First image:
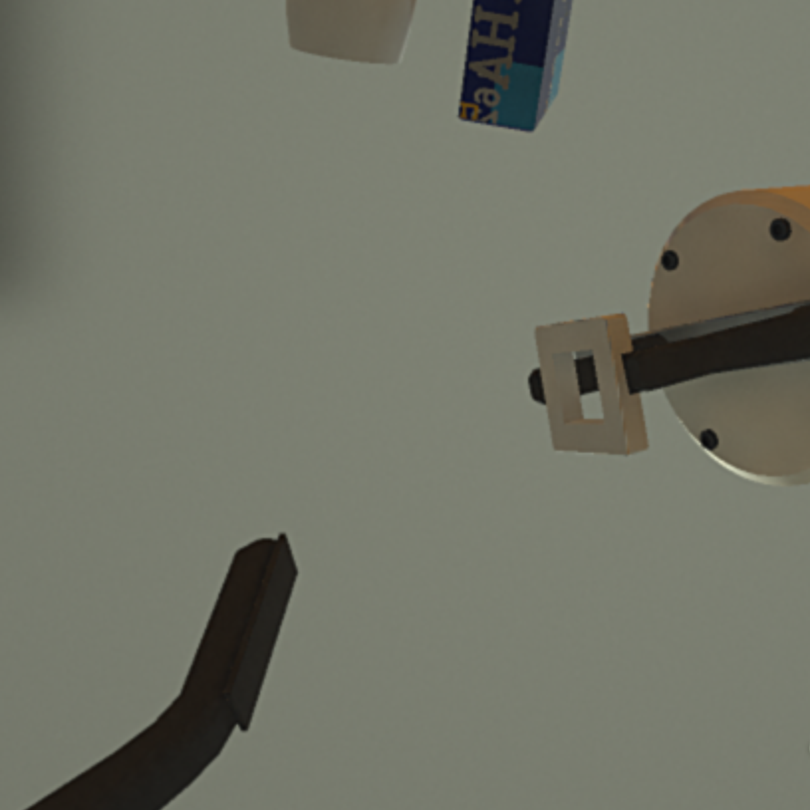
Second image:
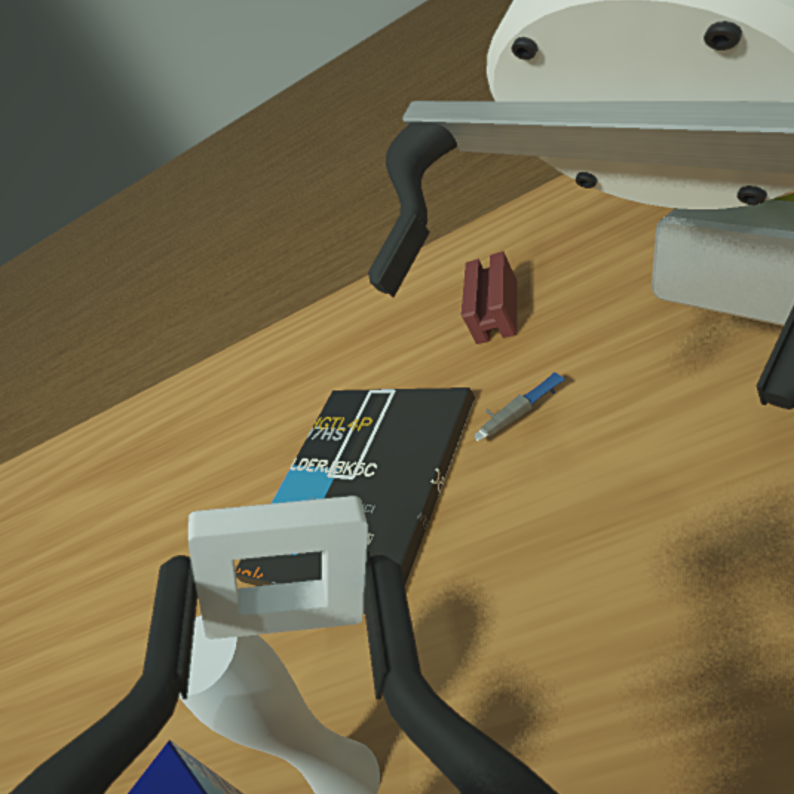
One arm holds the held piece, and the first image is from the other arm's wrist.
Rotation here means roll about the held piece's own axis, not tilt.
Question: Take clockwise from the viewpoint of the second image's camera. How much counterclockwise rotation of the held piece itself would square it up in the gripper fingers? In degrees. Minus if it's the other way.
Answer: -3
